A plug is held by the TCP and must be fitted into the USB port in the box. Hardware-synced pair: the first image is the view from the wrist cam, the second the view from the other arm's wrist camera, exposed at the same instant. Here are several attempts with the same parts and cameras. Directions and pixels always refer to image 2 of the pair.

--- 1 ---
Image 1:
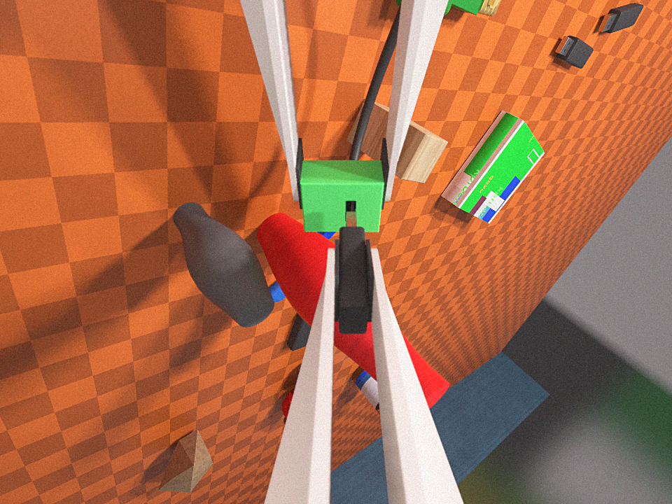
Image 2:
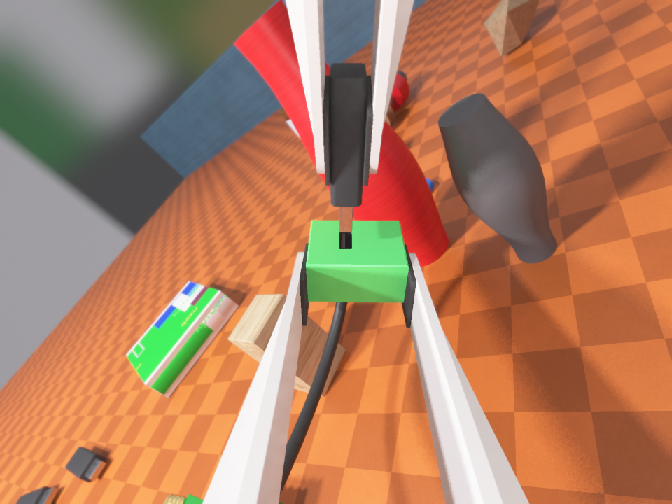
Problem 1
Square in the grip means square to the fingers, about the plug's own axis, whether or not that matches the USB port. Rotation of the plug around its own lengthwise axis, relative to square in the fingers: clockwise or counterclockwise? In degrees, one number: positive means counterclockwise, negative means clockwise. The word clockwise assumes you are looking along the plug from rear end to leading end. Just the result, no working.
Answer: 0
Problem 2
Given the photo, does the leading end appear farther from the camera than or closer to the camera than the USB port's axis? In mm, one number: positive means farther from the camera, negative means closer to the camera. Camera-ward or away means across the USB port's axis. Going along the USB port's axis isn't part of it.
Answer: 0.0
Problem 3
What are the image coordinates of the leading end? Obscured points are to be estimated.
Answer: (345, 223)
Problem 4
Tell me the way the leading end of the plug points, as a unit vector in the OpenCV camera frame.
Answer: [0.01, 0.78, 0.63]
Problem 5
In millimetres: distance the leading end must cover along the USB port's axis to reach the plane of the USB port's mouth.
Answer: 7.3 mm

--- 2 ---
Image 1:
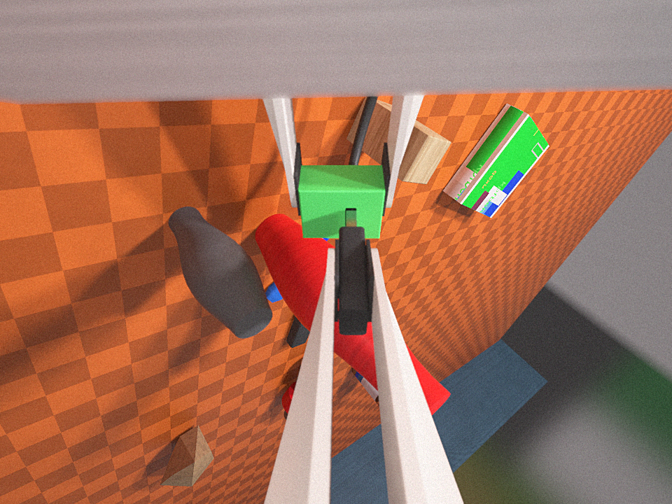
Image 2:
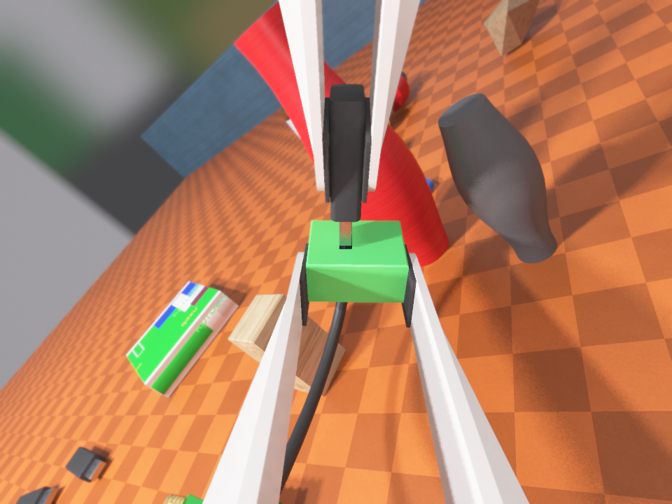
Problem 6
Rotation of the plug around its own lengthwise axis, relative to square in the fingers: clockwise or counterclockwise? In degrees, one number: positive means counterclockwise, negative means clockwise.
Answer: 0
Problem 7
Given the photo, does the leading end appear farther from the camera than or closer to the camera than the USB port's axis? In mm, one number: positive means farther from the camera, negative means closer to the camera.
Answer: 0.1
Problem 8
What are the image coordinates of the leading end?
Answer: (345, 236)
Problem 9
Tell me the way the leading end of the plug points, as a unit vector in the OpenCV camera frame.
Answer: [0.01, 0.78, 0.63]
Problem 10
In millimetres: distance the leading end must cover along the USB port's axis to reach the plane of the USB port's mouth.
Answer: 1.2 mm
